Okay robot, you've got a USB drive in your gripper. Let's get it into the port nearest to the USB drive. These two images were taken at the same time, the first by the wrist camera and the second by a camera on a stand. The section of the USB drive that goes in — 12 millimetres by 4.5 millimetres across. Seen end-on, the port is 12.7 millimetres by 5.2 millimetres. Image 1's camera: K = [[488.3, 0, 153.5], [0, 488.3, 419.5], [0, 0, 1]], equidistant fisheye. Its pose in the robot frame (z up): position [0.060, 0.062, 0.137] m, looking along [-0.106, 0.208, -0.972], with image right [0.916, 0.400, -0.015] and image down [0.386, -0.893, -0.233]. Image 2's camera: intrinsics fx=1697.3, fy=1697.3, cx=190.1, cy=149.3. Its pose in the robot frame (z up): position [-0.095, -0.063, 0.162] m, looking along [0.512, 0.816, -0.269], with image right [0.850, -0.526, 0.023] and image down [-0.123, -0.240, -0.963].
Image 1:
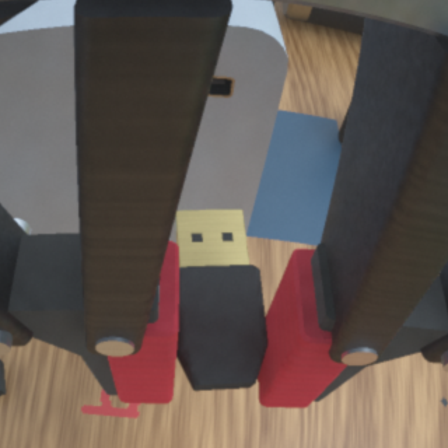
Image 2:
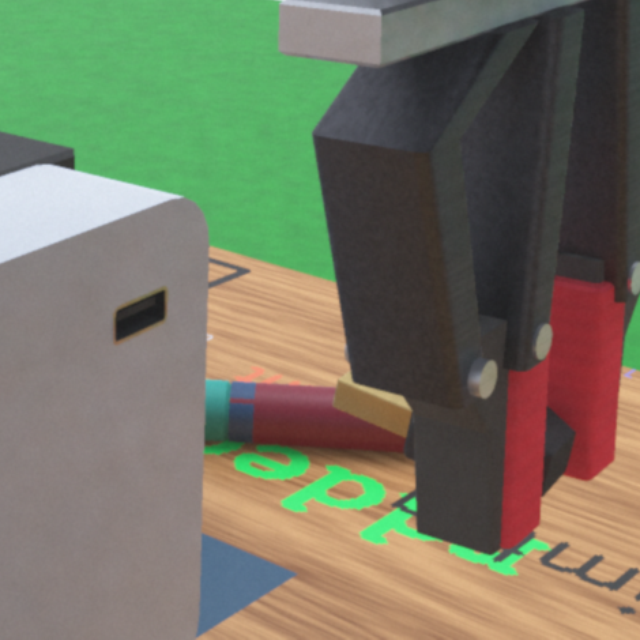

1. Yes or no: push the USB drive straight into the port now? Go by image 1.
No. Tilt the USB drive's back end 4° left and 9° closer to the camera, pivoting on its tip. Then push it straight in.

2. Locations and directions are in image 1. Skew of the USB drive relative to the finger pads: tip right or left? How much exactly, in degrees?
left, 5°

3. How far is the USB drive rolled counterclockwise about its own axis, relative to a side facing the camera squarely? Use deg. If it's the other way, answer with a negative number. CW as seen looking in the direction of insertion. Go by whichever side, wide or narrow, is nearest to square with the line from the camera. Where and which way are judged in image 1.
-8
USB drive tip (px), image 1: (208, 214)
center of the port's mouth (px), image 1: (203, 85)
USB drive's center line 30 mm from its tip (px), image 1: (223, 377)
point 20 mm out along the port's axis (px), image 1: (205, 143)
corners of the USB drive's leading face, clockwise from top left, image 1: (175, 209), (242, 208), (239, 220), (174, 221)
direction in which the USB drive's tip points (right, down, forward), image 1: [-0.06, -1.00, 0.08]
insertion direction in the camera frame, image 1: [0.03, -0.97, 0.23]
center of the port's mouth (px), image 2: (140, 315)
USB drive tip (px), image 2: (353, 378)
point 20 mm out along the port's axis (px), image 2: (245, 346)
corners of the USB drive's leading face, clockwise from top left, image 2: (337, 378), (374, 351), (368, 378), (331, 407)
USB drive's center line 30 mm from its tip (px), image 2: (548, 459)
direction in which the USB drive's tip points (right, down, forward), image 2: [-0.84, -0.30, 0.45]
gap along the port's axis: 39 mm
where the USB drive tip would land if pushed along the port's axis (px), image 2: (140, 315)
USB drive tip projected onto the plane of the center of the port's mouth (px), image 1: (203, 86)

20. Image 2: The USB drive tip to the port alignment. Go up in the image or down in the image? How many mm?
0 mm
